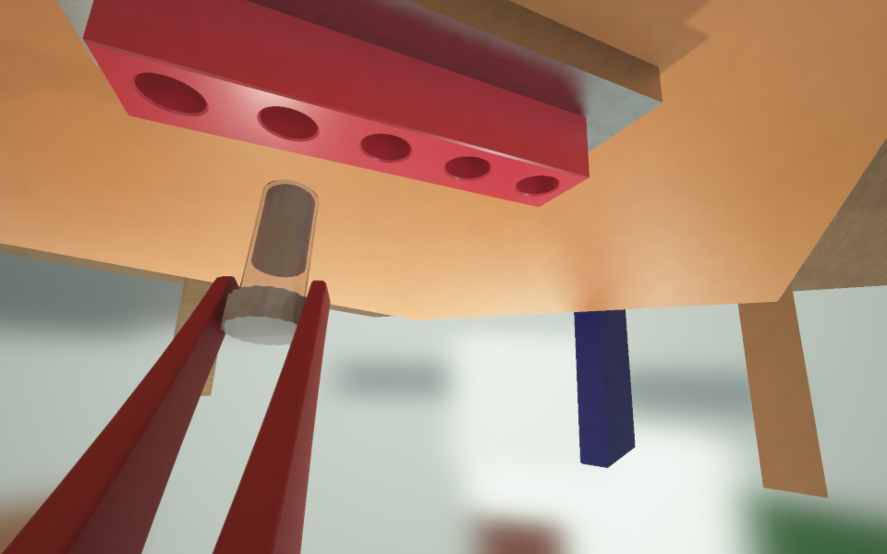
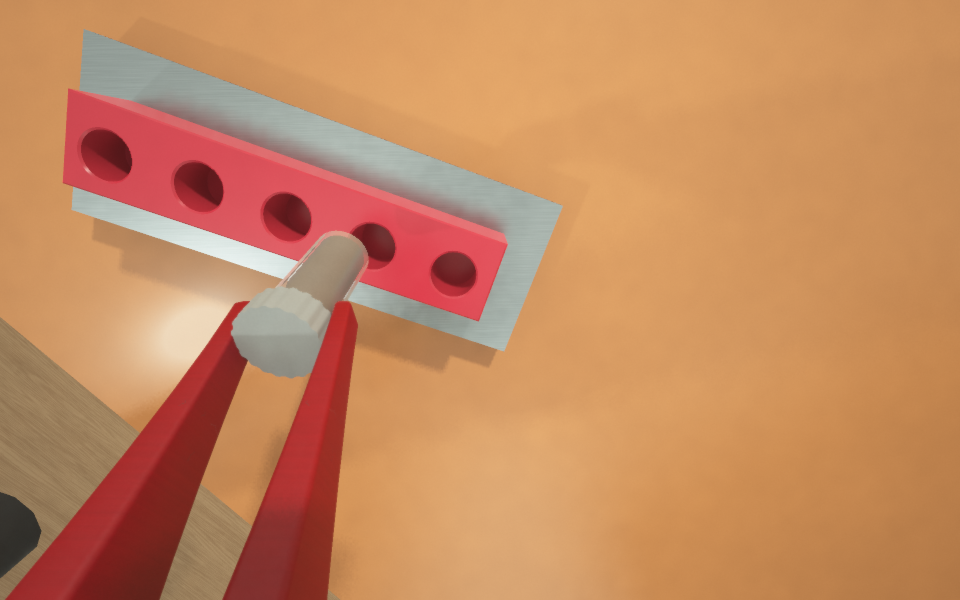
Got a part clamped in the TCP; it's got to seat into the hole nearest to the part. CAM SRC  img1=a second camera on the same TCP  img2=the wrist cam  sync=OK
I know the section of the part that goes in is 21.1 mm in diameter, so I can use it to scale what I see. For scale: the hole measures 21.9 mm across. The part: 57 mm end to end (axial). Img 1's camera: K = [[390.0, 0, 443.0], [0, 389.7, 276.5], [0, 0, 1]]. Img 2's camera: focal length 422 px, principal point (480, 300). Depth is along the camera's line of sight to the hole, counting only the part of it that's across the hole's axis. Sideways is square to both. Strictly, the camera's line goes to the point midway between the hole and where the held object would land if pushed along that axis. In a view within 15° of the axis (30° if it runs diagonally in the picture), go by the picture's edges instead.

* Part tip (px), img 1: (291, 196)
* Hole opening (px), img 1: (289, 125)
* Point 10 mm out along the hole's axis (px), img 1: (285, 147)
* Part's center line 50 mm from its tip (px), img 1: (269, 313)
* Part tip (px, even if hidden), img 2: (342, 254)
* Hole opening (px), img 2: (371, 247)
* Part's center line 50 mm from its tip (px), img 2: (288, 330)
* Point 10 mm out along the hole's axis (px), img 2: (366, 251)
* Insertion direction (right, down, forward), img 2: [0.00, -0.30, 0.95]
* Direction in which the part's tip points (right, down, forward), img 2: [0.06, -0.55, 0.84]
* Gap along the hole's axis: 29.7 mm
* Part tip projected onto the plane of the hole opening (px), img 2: (362, 241)
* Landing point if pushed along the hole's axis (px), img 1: (300, 129)

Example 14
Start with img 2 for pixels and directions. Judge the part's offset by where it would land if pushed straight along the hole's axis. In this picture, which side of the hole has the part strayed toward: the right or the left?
It has strayed toward the left.

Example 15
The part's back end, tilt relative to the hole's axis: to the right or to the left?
Left

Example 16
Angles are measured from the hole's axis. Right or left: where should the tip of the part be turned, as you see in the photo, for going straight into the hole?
left

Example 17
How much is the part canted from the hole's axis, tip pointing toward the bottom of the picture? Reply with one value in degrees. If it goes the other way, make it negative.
-15.8

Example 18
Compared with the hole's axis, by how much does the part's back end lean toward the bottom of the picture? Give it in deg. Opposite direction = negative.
15.8

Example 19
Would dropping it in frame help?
Yes
